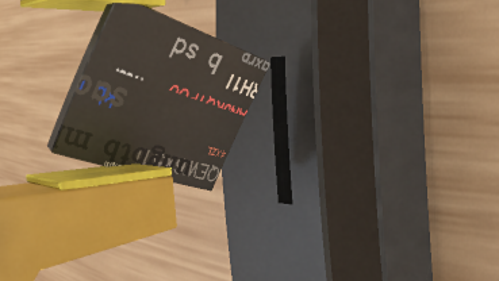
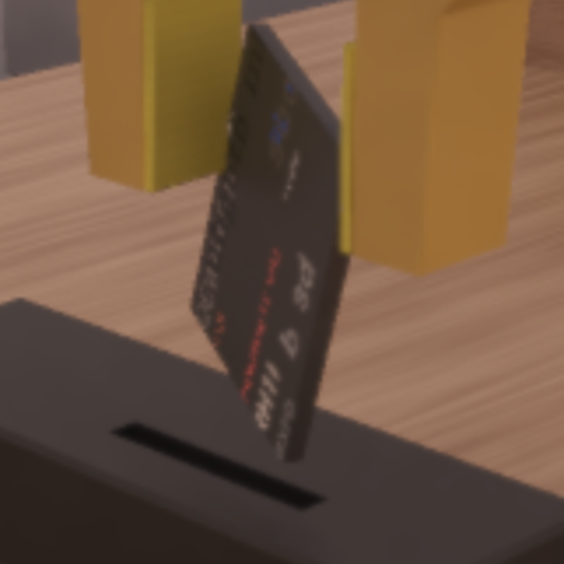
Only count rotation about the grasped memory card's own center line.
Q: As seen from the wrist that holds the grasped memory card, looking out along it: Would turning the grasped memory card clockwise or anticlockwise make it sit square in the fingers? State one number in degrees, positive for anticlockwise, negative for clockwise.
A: 24
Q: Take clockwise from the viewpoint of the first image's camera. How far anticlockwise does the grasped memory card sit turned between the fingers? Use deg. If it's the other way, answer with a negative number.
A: -24
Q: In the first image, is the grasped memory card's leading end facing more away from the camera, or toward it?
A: away
